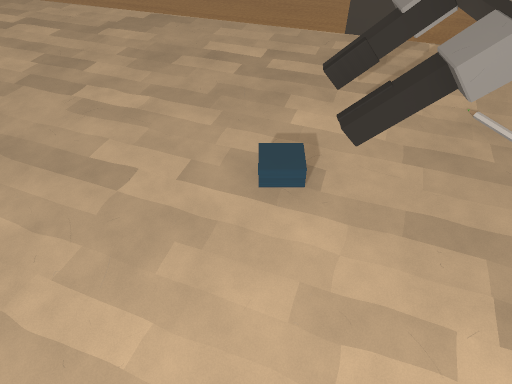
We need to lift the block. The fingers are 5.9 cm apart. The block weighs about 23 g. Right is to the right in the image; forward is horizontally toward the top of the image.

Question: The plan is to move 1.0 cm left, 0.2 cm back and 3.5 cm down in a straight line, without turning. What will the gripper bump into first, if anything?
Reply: Nothing
